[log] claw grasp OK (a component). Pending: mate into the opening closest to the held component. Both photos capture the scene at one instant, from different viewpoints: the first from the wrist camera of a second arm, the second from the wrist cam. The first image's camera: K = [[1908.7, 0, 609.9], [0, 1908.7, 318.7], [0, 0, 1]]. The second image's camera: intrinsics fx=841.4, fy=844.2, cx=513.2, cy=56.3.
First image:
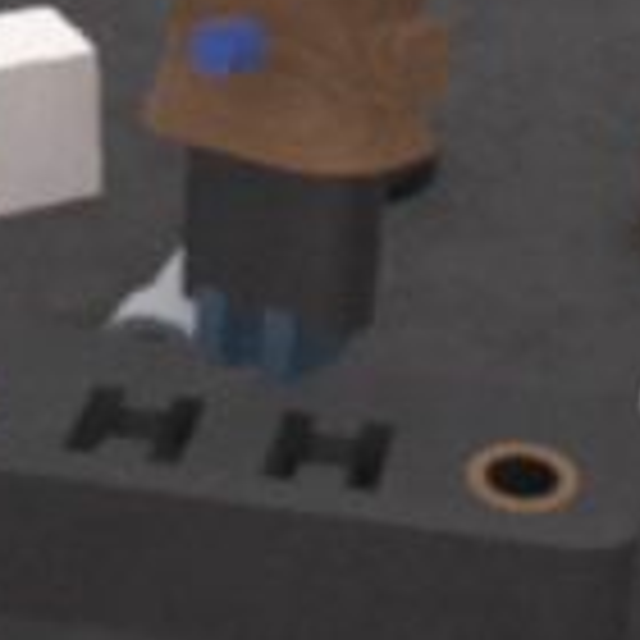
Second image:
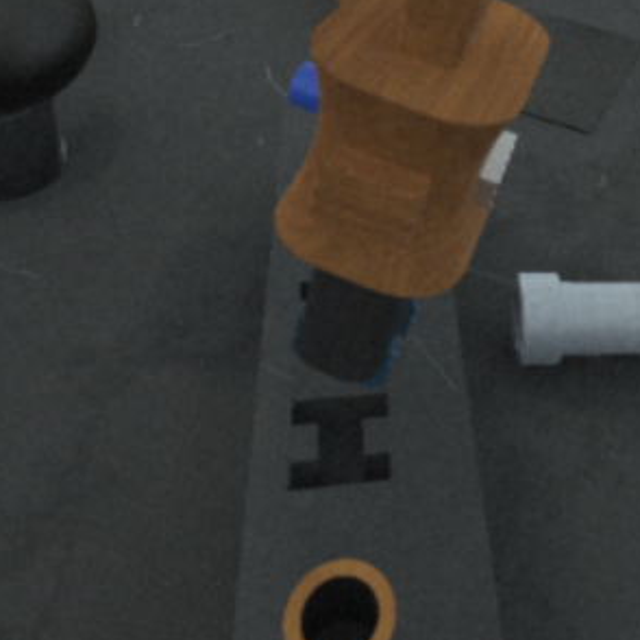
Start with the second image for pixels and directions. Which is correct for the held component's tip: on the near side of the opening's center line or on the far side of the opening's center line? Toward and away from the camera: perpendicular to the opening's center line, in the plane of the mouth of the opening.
far side
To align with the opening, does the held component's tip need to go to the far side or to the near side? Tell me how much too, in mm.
near side, 9.4 mm
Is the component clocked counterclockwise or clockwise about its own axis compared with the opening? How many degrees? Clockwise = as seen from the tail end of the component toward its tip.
clockwise, 23°
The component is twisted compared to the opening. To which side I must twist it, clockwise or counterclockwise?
Counterclockwise
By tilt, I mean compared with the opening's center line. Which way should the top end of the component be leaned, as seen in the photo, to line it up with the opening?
Left
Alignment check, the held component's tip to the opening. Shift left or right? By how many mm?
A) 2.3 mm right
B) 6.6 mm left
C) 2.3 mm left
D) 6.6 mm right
C
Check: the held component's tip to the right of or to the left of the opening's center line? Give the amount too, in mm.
right, 2.3 mm
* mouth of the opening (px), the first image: (329, 450)
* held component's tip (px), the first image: (273, 362)
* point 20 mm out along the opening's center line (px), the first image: (334, 340)
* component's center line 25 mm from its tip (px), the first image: (284, 203)
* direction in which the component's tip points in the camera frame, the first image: [-0.12, 0.93, 0.33]
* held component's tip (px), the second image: (351, 346)
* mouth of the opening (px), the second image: (340, 438)
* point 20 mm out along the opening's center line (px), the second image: (337, 366)
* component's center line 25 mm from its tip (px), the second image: (379, 247)
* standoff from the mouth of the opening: 13.2 mm
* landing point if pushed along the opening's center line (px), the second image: (352, 393)
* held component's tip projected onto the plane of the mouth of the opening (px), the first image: (271, 433)
